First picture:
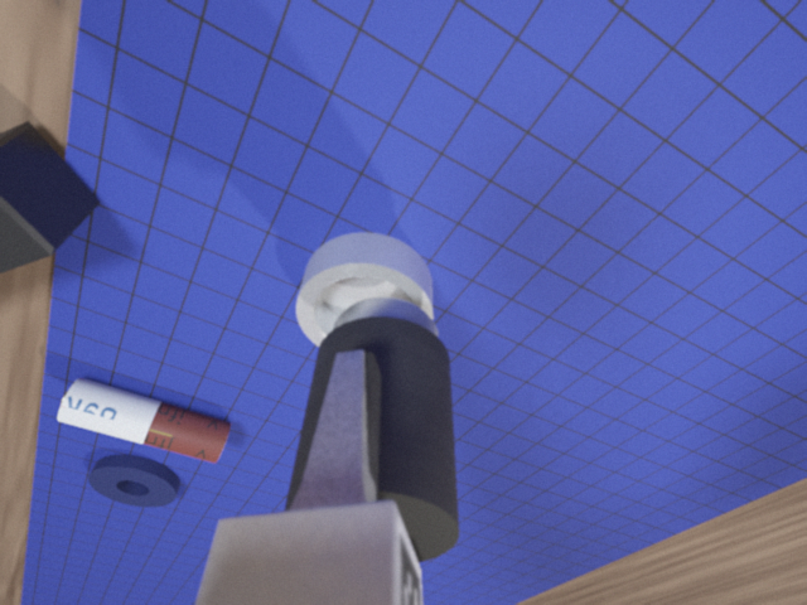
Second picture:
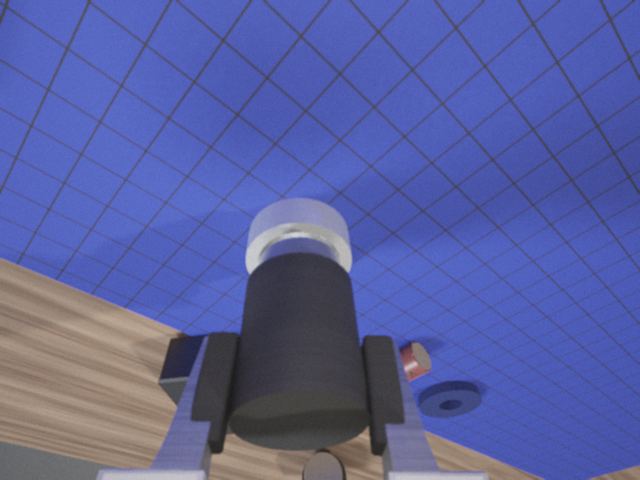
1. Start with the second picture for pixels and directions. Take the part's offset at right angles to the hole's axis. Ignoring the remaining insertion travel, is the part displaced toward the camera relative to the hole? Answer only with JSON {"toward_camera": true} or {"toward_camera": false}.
{"toward_camera": true}
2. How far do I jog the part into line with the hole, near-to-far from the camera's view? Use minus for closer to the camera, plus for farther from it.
+5.7 mm
